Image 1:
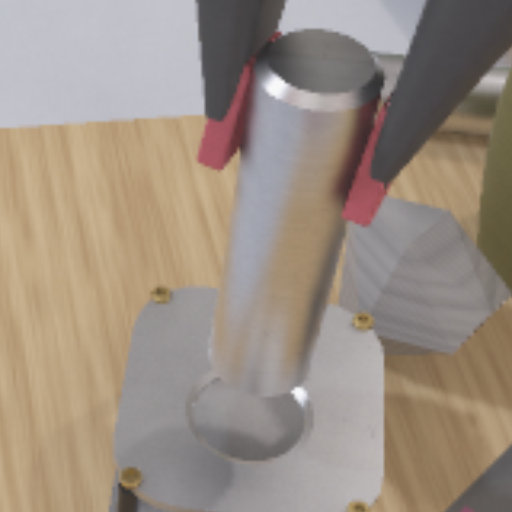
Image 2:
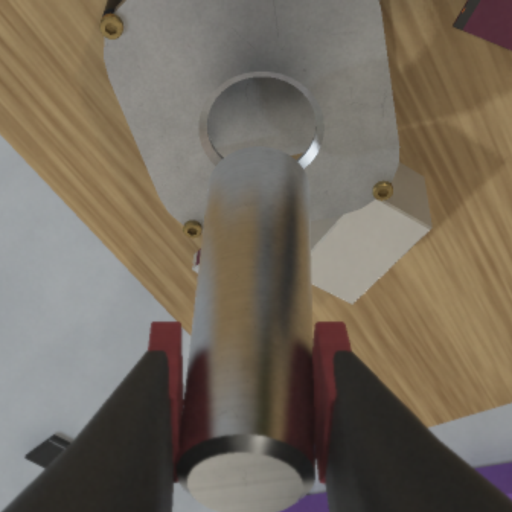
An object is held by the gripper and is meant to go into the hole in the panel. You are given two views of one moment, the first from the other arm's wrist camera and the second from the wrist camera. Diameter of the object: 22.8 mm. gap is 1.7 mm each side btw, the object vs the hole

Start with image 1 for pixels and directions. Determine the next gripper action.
It's lined up and straight, so slide it straight in.
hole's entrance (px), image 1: (249, 412)
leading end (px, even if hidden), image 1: (258, 362)
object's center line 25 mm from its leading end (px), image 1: (275, 283)
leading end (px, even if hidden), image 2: (258, 186)
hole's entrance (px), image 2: (261, 131)
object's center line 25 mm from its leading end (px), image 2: (255, 259)
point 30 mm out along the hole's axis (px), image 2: (257, 210)
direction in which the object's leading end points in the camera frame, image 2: [0.06, -0.78, 0.62]
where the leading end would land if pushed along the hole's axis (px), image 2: (261, 135)
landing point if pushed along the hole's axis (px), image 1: (248, 416)
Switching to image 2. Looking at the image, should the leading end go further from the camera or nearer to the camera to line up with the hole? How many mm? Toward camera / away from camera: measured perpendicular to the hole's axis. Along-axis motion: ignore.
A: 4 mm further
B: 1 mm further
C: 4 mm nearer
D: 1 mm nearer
D
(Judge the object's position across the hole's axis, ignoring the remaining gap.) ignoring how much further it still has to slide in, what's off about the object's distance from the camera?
it's too far
